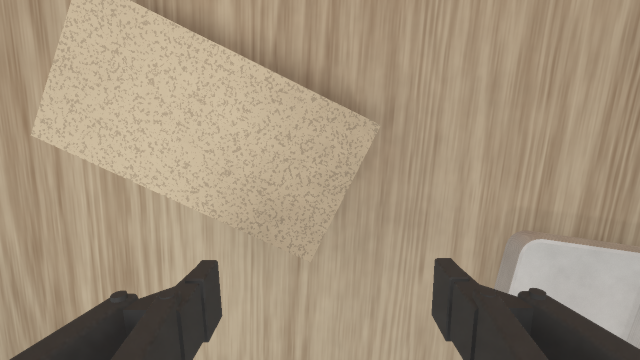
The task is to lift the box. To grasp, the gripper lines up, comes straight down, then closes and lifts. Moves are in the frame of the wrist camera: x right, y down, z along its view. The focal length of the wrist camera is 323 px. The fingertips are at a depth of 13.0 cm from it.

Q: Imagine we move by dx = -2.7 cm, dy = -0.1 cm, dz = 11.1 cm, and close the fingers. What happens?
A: It slips out as the fingers close.
